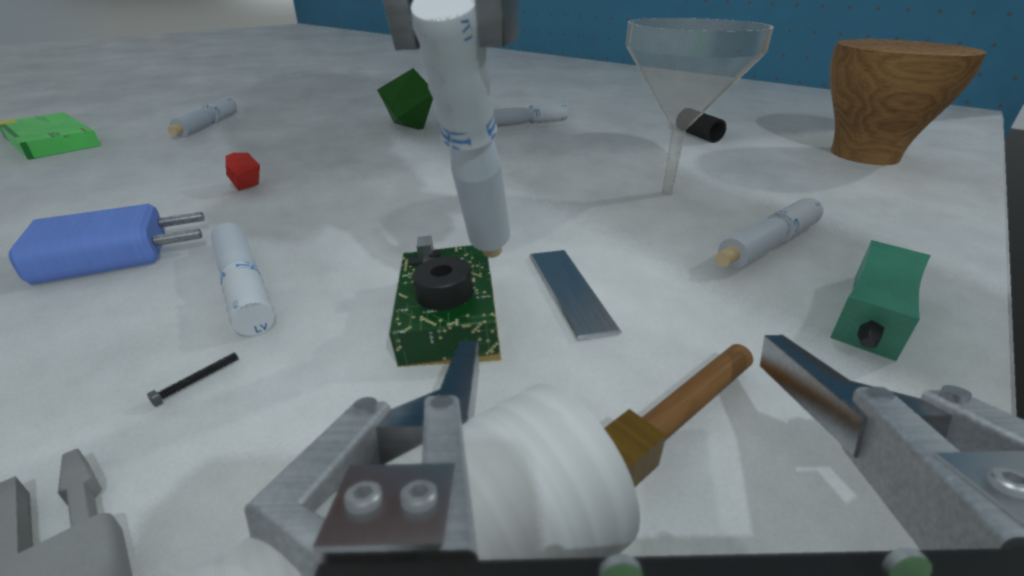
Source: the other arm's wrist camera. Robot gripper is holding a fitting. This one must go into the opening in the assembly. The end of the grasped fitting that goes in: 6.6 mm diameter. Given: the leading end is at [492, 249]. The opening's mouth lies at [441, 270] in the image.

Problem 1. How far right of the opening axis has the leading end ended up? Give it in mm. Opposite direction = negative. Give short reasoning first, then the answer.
Leading end at [492, 249], opening at [441, 270]
Gap along the axis ≈ 4.6 mm
Pushed straight in, it lands at [493, 262]
Its miss has a component of 53.3 px right
Scale that way ≈ 3.09 px/mm
Offset = 53.3 / 3.09 = 17.2 mm
Final answer: 17.2
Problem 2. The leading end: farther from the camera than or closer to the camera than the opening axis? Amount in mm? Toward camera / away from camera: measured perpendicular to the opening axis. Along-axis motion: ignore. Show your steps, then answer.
Leading end at [492, 249], opening at [441, 270]
Gap along the axis ≈ 4.6 mm
Pushed straight in, it lands at [493, 262]
Its miss has a component of 1.1 px farther from the camera
Scale that way ≈ 1.56 px/mm
Offset = 1.1 / 1.56 = 0.7 mm
Final answer: 0.7 mm farther
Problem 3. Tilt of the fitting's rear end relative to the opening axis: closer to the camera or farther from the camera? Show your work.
If it were straight, the fitting would be seen about 61° from end-on
It's seen about 38° from end-on
Its rear end leans 61 - 38 = 23° closer to the camera, so its leading end points farther from the camera
Final answer: closer
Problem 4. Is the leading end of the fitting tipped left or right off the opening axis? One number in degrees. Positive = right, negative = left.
4
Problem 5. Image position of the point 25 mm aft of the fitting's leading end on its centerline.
[481, 195]
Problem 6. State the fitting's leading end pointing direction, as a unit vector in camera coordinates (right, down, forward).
[0.09, 0.56, 0.83]
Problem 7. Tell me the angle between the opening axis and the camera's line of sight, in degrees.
60
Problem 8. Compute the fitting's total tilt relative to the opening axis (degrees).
23
